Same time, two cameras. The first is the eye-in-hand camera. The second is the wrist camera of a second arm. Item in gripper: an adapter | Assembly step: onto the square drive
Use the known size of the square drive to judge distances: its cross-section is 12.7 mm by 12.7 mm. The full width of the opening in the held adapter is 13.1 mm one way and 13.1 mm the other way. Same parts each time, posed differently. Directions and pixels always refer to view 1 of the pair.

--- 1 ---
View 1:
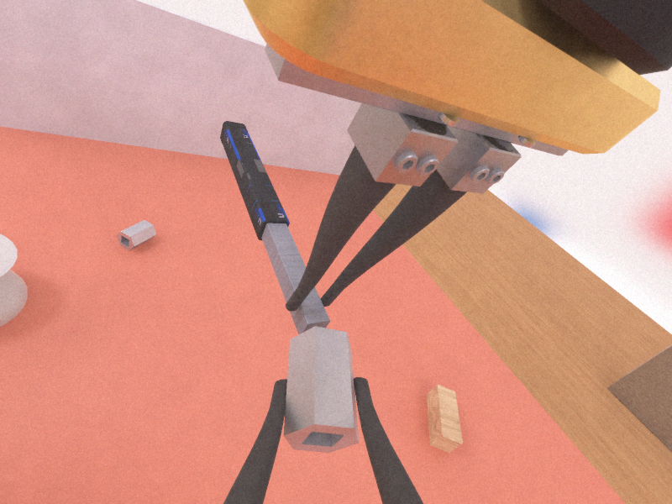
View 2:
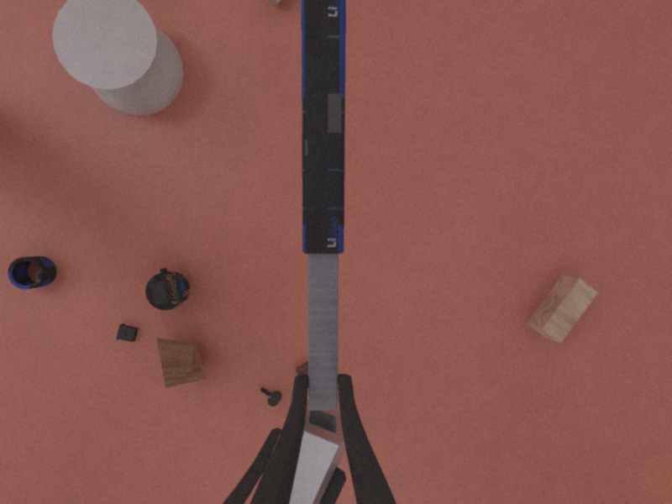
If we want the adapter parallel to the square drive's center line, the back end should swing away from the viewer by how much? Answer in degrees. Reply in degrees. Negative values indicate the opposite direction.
13

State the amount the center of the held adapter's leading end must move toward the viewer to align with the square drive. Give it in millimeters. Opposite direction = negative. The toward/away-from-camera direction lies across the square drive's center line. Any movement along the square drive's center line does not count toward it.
-0.1

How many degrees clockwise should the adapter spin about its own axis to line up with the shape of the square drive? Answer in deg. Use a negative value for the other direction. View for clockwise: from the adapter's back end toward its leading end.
2
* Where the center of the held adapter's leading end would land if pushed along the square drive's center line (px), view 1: [315, 329]

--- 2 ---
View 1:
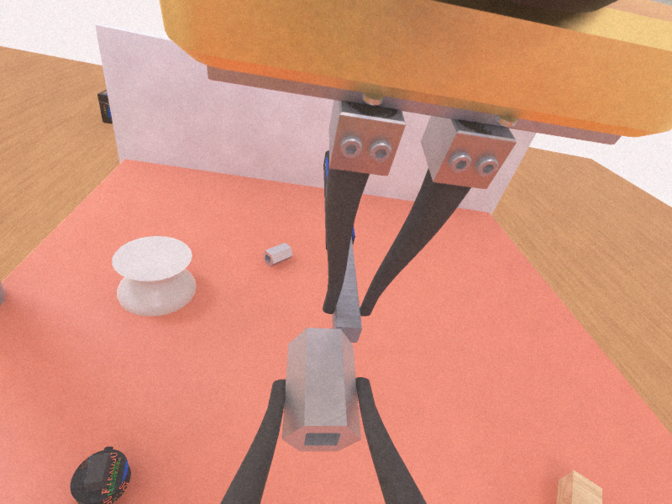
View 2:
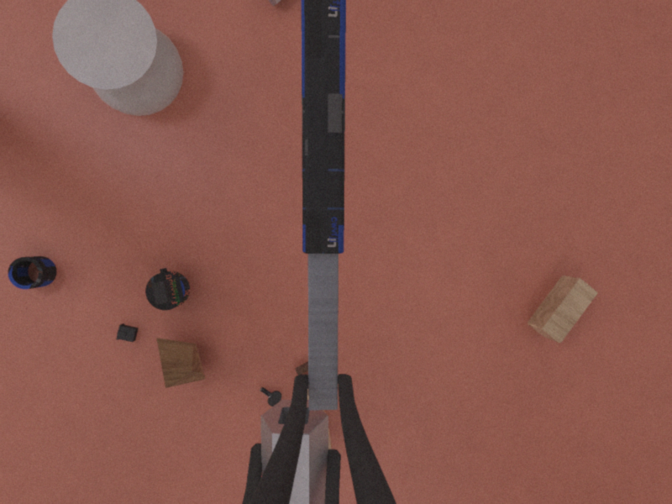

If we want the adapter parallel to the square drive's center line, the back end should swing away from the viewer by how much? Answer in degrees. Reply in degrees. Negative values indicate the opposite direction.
0

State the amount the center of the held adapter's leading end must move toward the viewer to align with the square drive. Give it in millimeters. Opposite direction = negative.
-2.5

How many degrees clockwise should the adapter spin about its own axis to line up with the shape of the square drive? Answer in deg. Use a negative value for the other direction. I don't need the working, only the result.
2
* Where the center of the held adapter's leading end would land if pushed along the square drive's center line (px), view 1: [321, 333]

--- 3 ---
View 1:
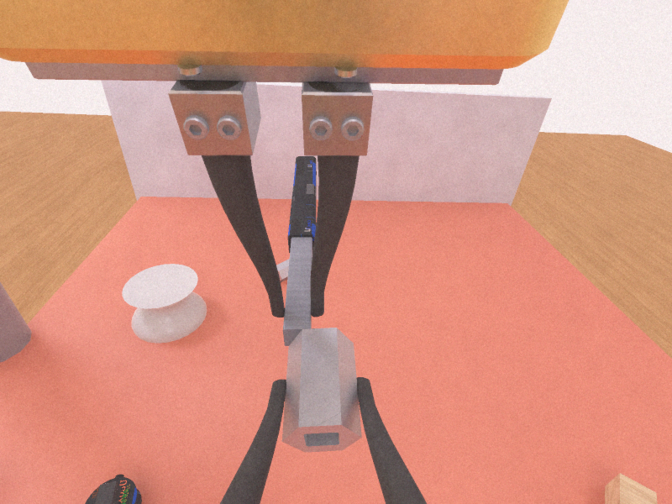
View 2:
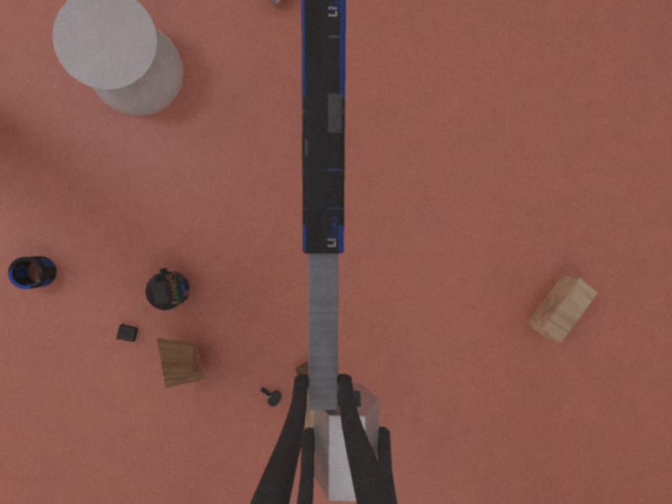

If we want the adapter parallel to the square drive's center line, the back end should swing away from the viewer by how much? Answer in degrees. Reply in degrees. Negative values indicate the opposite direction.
-3

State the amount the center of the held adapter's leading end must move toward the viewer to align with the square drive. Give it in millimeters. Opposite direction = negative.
4.0

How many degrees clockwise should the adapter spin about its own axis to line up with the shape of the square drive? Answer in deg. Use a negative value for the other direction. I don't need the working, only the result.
3
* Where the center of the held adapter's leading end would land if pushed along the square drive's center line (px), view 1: [321, 342]

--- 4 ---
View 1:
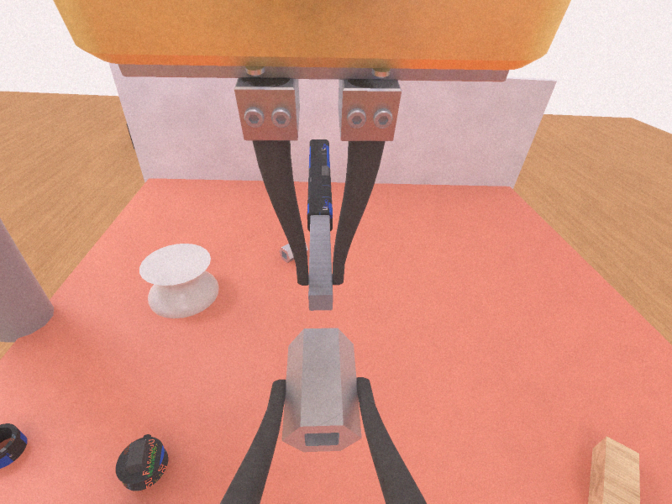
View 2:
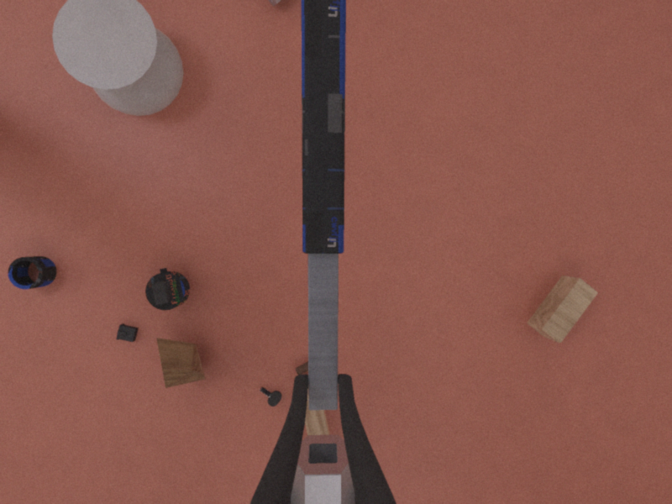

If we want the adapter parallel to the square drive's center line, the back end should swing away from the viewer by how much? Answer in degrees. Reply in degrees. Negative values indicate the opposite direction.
0

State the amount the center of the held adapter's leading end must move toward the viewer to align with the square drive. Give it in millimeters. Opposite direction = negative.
0.0

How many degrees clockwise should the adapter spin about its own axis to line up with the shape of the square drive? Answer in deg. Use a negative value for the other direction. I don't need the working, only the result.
0
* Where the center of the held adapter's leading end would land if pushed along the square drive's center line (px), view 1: [320, 302]

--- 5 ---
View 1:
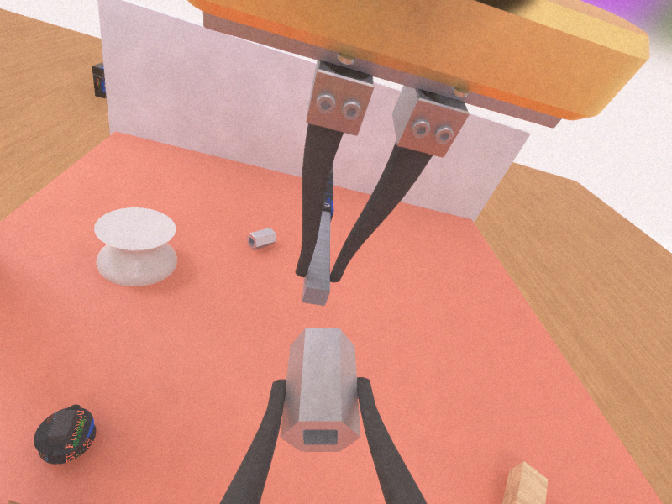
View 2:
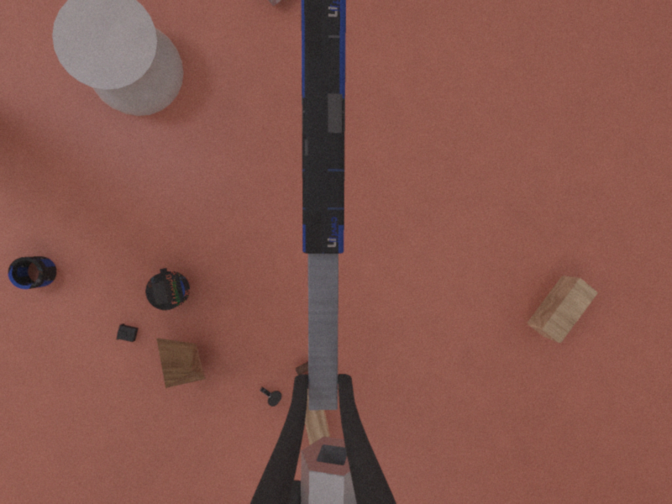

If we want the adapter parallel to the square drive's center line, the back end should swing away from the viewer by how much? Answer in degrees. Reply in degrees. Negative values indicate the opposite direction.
4

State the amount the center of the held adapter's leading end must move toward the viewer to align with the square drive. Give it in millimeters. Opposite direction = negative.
2.8

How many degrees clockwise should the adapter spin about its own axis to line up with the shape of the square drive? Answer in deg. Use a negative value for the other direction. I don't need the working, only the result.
13
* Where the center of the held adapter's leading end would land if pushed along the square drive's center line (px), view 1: [323, 300]
